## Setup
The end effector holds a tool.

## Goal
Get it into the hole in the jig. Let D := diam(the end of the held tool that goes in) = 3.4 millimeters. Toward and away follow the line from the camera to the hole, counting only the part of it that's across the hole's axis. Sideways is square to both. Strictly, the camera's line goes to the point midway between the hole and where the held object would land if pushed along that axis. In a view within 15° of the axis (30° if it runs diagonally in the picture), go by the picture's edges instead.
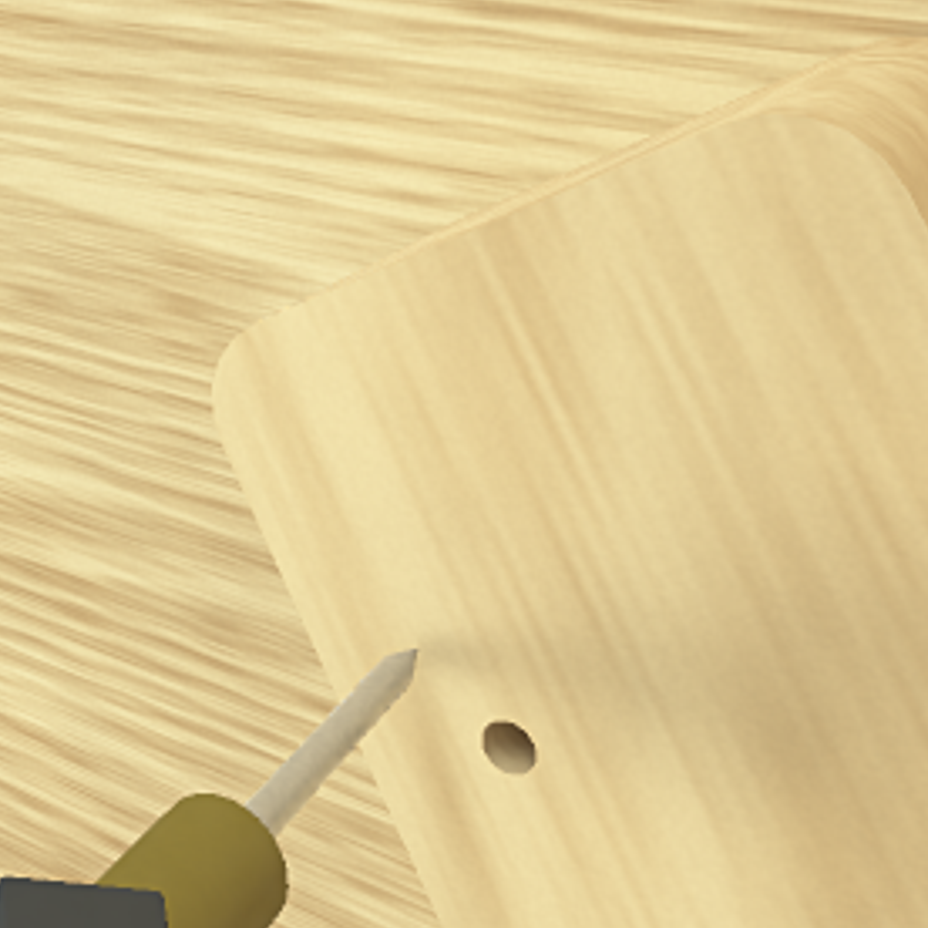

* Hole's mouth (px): (508, 747)
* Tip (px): (415, 650)
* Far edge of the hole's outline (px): (492, 764)
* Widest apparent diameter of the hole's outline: 62 px
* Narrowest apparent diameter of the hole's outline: 46 px
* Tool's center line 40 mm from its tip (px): (228, 855)
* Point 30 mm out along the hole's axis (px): (364, 920)
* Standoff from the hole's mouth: 0.2 mm
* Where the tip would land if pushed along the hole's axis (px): (416, 650)
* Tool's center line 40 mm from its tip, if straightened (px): (194, 863)
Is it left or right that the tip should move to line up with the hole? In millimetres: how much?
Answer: Right, 11.9 mm
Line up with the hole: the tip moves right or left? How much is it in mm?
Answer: Right, 11.9 mm
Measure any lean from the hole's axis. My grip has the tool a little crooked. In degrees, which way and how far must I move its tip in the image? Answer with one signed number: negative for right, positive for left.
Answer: -2°
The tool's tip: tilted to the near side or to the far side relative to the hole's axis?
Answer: Far side
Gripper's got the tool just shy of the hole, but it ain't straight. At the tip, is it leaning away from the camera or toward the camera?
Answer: Away
